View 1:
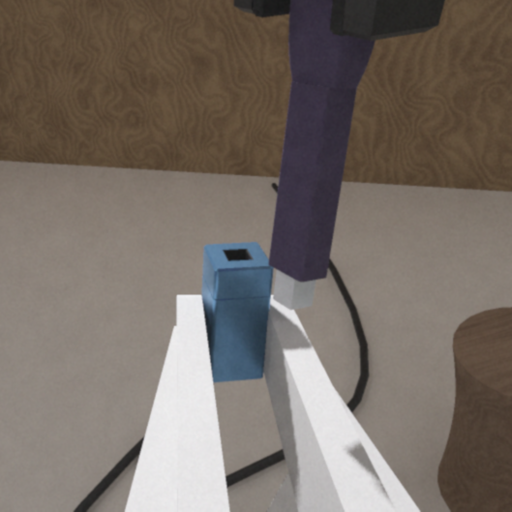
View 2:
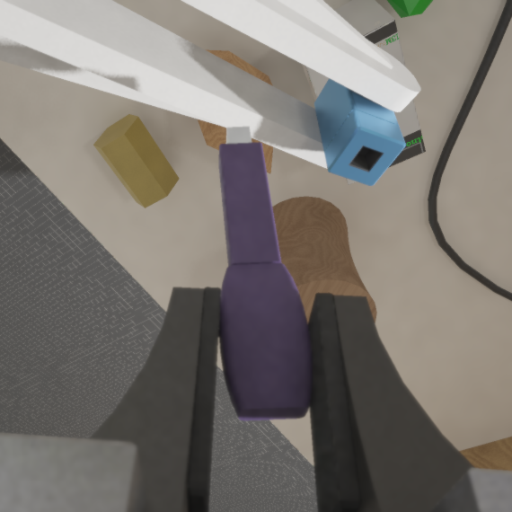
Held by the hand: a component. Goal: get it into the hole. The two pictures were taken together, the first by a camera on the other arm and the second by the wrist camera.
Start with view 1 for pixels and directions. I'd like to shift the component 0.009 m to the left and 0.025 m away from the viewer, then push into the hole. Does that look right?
No. Tilt the component's rear end 7 degrees toward the viewer, pivoting on its leading end. Turn it 21 degrees clockwise, as seen from its rear end. Then make that move, and guide it straight in.
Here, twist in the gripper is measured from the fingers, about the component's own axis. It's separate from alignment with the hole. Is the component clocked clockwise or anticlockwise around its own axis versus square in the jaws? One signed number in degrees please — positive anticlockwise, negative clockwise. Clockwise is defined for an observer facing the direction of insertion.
-1
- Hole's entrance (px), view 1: (237,254)
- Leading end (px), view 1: (292,303)
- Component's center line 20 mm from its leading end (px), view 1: (312,158)
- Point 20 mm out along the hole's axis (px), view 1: (245,146)
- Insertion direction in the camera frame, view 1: [-0.01, 0.91, 0.42]
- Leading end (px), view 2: (237,135)
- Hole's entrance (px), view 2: (366,159)
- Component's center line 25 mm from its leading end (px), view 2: (252,249)
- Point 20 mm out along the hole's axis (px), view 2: (386,233)
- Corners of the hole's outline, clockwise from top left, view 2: (363,146), (382,153), (368,171), (349,164)
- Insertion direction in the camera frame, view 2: [0.04, -0.80, 0.59]
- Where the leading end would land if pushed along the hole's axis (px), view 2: (236,117)
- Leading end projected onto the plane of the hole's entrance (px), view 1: (288,336)
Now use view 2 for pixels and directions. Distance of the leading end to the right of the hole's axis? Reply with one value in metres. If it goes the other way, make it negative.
-0.021
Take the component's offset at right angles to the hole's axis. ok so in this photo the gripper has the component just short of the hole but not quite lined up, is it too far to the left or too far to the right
too far to the left
